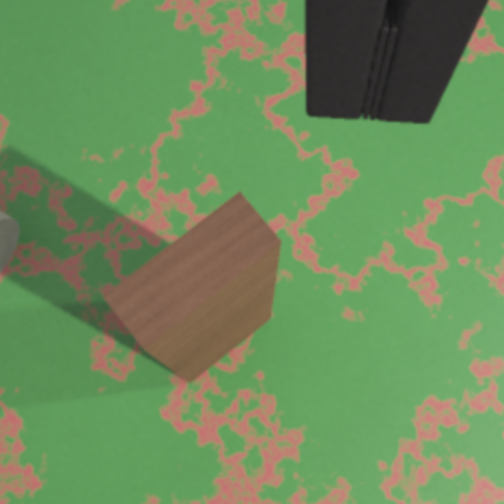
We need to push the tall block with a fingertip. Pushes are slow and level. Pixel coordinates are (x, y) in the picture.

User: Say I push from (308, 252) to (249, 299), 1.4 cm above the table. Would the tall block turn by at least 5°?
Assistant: No
